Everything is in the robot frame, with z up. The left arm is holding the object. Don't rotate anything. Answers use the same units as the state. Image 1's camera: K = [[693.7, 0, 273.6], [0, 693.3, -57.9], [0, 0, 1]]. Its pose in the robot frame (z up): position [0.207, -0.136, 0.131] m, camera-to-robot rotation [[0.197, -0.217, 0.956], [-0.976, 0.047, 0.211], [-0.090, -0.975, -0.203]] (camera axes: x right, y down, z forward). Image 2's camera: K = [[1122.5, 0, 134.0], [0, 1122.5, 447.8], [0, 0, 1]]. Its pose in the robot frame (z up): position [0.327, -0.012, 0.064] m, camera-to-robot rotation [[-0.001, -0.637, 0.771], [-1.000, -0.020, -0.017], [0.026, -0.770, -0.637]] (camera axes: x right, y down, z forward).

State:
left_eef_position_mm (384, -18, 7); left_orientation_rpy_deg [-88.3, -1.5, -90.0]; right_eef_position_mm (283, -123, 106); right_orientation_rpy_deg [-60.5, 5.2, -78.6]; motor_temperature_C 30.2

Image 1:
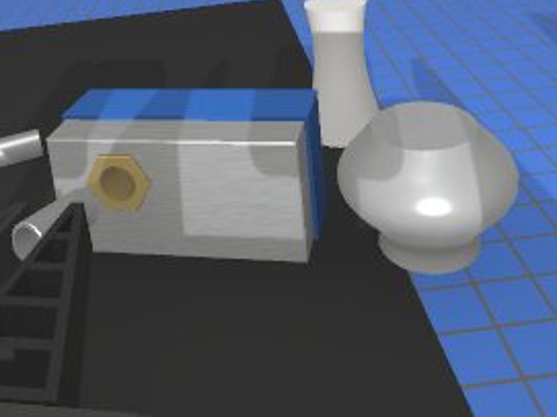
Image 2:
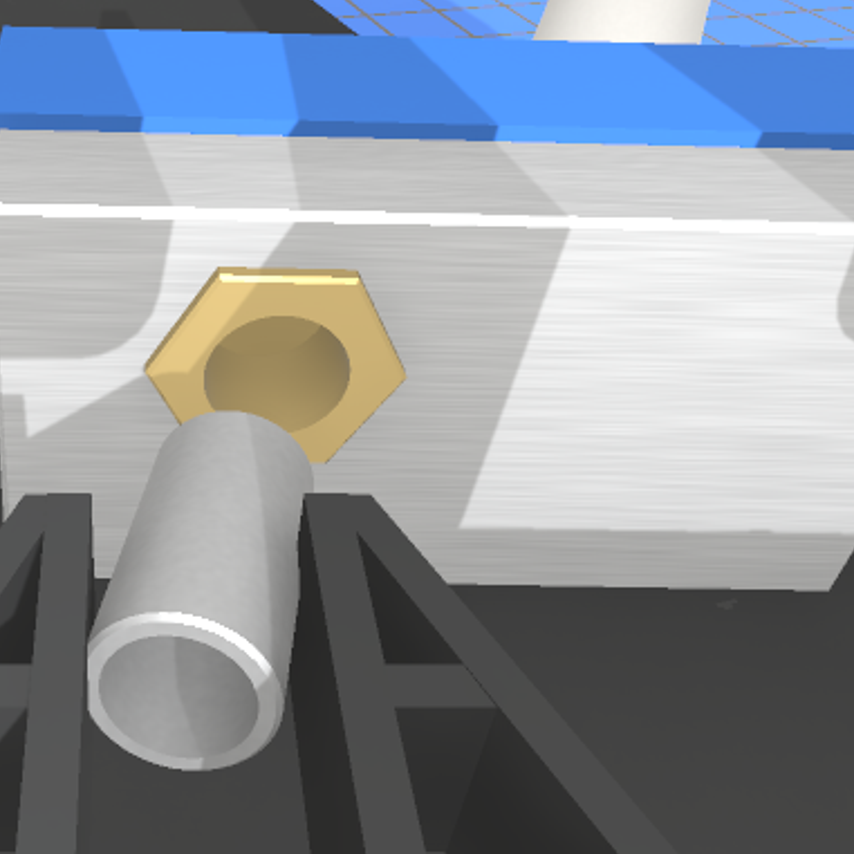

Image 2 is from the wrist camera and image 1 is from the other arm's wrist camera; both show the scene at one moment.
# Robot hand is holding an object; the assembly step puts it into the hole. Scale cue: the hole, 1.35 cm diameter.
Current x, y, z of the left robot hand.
(384, -18, 7)
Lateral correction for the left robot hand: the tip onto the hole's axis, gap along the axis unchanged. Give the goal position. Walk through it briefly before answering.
Now at (384, -18, 7)
Move by (0, -5, -1)
x: 384 + 0 = 384
y: -18 - 5 = -23
z: 7 - 1 = 6
So: (384, -23, 6)
